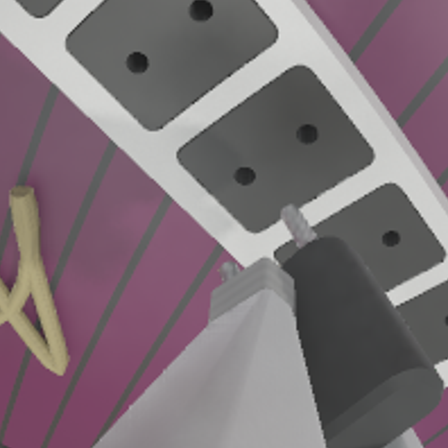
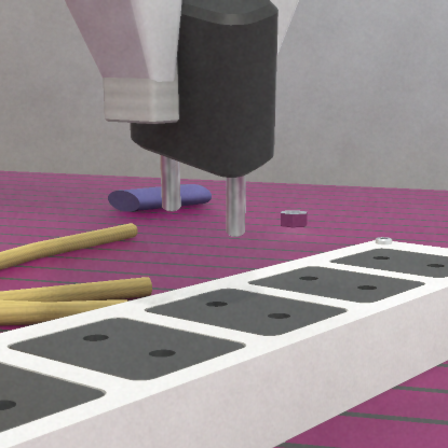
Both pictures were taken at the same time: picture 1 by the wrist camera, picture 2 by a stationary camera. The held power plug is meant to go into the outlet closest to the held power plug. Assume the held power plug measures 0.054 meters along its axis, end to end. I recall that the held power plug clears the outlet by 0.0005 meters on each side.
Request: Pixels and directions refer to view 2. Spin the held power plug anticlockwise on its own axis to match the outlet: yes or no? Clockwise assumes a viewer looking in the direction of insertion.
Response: No

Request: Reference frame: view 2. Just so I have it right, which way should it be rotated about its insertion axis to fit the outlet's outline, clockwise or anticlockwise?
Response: Clockwise

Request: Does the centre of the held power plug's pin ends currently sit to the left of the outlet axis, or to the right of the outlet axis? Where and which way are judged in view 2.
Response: Left

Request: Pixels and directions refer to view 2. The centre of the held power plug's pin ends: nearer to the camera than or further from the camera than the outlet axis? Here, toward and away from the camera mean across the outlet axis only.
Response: Further

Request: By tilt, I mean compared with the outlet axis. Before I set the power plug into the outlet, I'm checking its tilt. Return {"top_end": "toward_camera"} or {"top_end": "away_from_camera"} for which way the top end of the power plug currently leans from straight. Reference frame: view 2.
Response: {"top_end": "toward_camera"}
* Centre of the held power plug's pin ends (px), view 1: [257, 239]
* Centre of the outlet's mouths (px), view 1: [275, 155]
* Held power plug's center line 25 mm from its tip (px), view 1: [299, 319]
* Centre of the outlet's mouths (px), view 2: [247, 309]
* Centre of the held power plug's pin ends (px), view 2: [202, 220]
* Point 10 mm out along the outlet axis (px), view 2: [247, 268]
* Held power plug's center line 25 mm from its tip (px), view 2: [201, 121]
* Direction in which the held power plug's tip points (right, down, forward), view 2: [-0.07, 0.85, 0.53]
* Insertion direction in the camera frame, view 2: [-0.02, 0.98, 0.19]
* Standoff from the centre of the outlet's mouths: 21.2 mm
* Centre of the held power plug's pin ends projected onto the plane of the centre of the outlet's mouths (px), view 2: [203, 308]
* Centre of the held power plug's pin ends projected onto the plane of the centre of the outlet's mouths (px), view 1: [260, 189]

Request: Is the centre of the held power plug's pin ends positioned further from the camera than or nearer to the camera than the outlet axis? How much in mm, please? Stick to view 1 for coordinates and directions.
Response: 9.8 mm further
